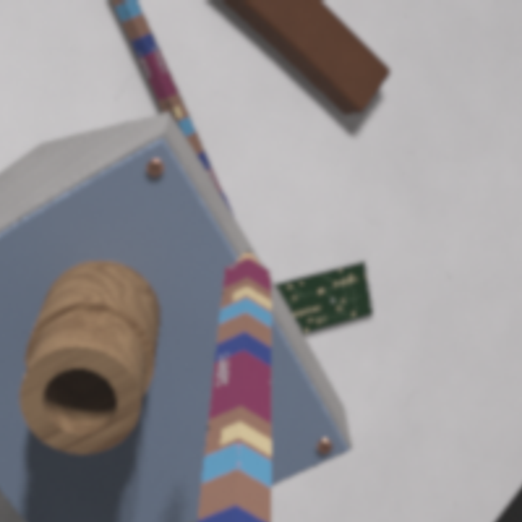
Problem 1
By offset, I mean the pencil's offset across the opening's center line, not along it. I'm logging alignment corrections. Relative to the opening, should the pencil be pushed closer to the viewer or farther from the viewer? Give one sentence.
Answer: It should be pushed farther from the viewer.
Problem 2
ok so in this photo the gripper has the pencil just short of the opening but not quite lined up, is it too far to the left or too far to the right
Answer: too far to the right
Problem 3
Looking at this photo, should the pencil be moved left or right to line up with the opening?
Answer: It should be moved left.
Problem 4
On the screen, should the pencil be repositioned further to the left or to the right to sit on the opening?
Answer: It should be repositioned further to the left.
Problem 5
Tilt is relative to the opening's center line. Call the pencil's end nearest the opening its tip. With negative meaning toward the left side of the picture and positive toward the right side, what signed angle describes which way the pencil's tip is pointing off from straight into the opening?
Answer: +2°
